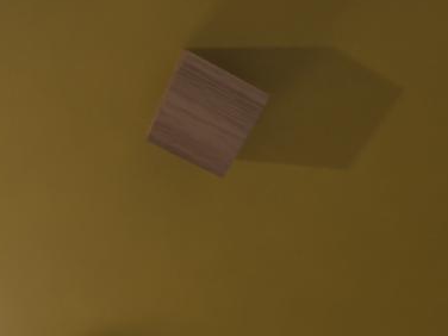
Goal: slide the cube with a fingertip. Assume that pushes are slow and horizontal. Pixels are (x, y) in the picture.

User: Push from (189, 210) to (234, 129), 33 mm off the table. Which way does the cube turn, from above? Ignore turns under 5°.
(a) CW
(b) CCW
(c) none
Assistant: b
